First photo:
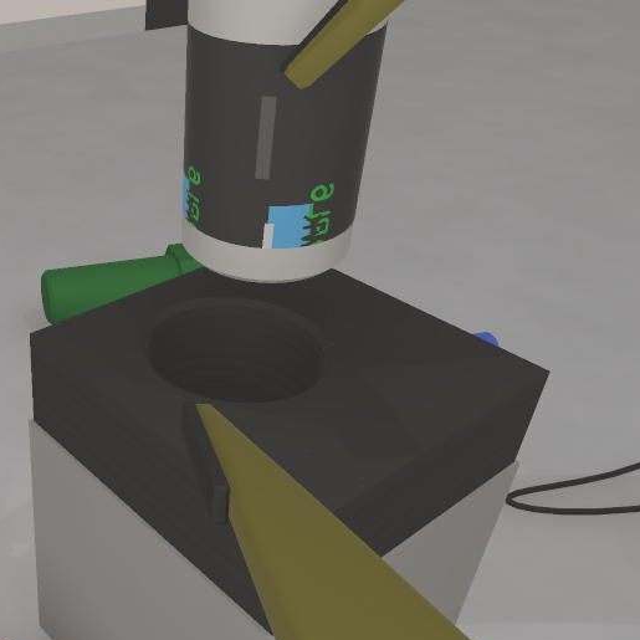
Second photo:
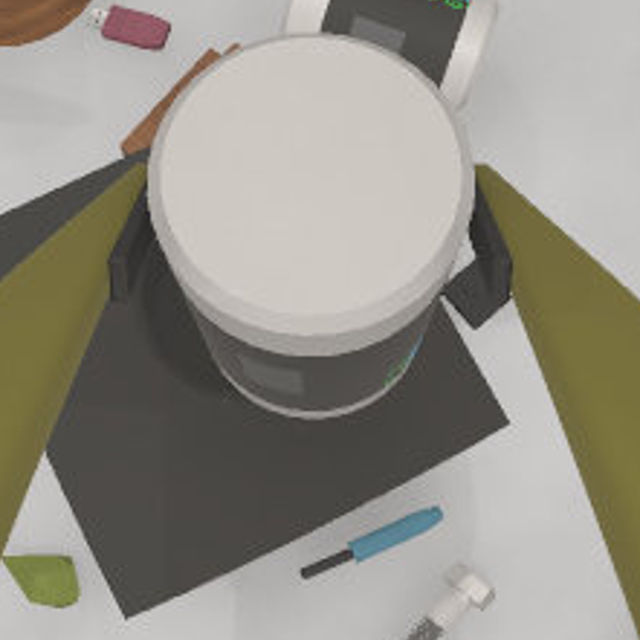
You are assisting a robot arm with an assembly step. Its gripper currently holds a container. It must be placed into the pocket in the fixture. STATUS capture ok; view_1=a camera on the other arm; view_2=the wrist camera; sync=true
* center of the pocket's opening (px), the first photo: (235, 344)
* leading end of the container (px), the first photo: (263, 244)
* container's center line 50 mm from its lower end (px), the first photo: (283, 44)
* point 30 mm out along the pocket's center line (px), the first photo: (248, 238)
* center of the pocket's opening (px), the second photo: (245, 287)
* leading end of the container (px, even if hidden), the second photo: (313, 312)
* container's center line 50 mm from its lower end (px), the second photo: (311, 222)
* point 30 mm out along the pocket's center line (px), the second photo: (239, 249)
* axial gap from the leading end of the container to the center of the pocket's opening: 21 mm
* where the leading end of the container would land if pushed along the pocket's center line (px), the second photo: (310, 332)
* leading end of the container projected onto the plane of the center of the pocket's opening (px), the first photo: (254, 313)
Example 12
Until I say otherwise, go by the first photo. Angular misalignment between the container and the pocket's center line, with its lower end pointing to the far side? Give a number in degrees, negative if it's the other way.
3
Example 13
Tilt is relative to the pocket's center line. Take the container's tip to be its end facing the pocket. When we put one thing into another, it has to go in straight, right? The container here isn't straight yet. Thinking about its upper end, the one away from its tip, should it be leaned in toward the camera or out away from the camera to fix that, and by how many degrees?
Out away from the camera, 3 degrees.
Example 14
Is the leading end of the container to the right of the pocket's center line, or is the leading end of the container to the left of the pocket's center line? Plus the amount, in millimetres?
right, 4 mm
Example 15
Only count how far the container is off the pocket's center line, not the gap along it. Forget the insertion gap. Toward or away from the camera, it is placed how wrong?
Too far away from the camera
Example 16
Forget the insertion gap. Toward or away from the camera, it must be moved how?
Toward the camera
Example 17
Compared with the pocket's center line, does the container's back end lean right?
no
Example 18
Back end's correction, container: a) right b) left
a
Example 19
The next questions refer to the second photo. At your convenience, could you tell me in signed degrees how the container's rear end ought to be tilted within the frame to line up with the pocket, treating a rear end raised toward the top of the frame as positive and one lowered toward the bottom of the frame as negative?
-3°
